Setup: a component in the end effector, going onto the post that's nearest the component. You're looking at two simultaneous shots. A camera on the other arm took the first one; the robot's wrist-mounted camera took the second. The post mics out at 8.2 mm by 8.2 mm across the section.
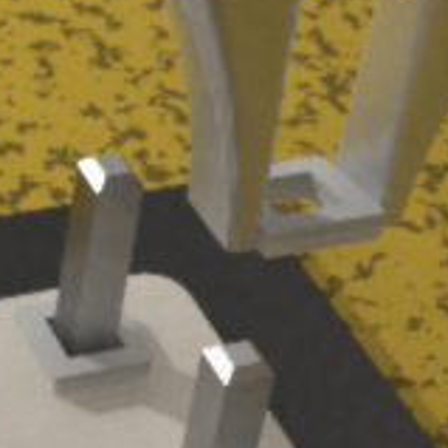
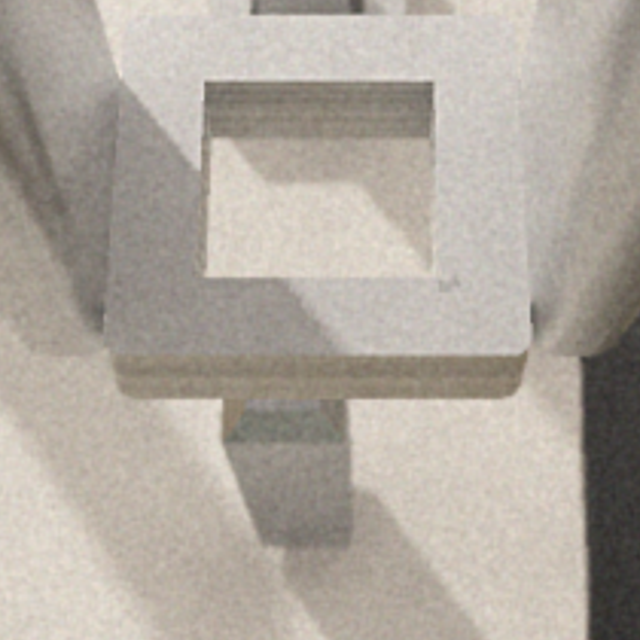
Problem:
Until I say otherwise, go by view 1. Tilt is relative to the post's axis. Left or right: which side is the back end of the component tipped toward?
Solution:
Left
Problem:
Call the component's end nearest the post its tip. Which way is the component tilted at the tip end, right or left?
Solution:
Right
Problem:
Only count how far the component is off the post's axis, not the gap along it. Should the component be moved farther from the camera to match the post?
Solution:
No
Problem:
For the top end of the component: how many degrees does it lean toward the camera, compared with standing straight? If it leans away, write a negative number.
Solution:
-10°
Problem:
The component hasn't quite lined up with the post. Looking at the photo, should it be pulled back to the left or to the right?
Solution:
It should be pulled back to the left.
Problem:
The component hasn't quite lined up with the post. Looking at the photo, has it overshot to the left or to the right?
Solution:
It has overshot to the right.
